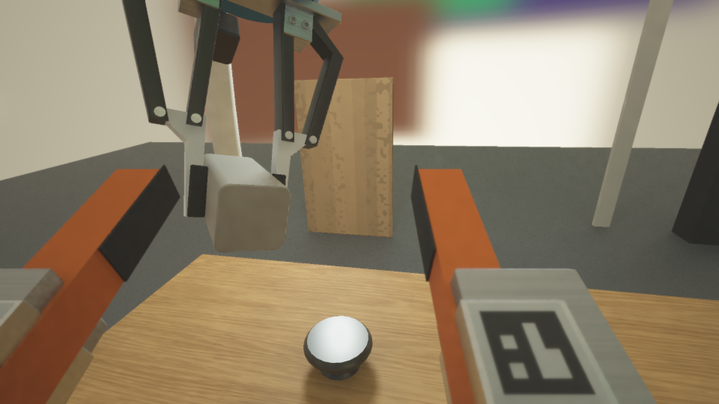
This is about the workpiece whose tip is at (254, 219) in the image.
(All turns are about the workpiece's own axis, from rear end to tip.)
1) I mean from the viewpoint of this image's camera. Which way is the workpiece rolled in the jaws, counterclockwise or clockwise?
counterclockwise
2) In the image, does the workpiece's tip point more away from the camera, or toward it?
toward
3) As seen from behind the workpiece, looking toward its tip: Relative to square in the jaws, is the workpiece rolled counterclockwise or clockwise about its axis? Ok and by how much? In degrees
clockwise, 2 deg
